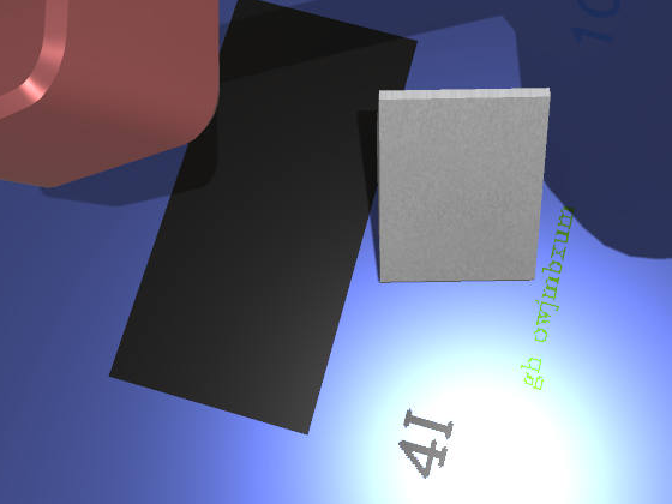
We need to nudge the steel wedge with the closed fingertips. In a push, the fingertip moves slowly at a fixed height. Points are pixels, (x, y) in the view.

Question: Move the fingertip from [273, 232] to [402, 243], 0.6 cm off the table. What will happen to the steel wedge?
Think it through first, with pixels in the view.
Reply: In the view, it goes mostly right.
The center of mass is at [456, 173]. Projected to the push's height, it's at [454, 177].
The push's line passes below the center of mass.
Pushing right, below the center of mass, turns it counterclockwise.
Answer: It slides, and turns counterclockwise by about 10° (seen from above).
